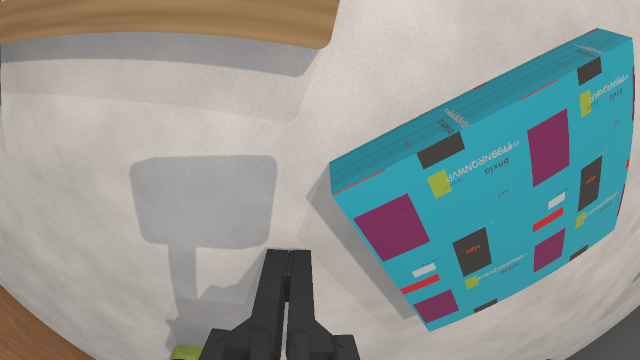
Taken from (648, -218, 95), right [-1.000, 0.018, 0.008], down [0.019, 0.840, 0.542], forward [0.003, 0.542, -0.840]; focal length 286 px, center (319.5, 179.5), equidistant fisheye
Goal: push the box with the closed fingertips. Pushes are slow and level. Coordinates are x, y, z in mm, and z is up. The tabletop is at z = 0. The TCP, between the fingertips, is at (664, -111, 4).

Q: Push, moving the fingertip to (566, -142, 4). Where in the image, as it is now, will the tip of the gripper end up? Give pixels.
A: (495, 208)

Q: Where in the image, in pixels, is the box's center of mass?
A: (523, 206)

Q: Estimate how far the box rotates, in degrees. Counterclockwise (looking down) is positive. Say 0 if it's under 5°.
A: 0

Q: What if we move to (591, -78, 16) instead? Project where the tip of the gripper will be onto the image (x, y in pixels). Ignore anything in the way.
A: (424, 311)
